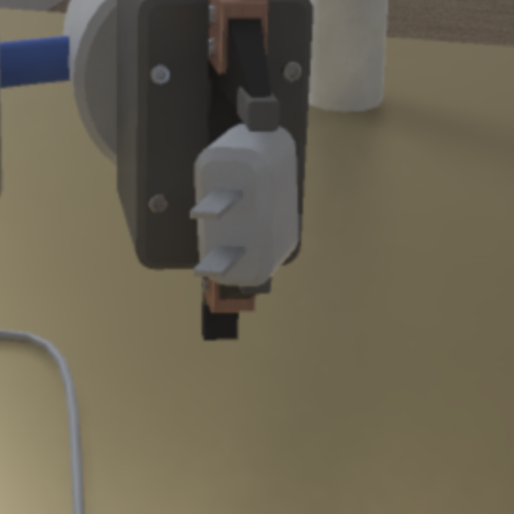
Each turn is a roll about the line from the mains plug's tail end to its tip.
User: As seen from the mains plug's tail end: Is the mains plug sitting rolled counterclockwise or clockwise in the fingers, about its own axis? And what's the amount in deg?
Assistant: Clockwise, 4.8 degrees

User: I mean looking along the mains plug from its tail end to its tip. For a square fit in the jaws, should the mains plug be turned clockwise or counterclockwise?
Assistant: Counterclockwise

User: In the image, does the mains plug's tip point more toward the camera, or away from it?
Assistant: Toward

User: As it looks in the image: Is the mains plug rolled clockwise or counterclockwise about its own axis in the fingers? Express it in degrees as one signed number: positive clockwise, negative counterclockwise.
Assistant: -4.8
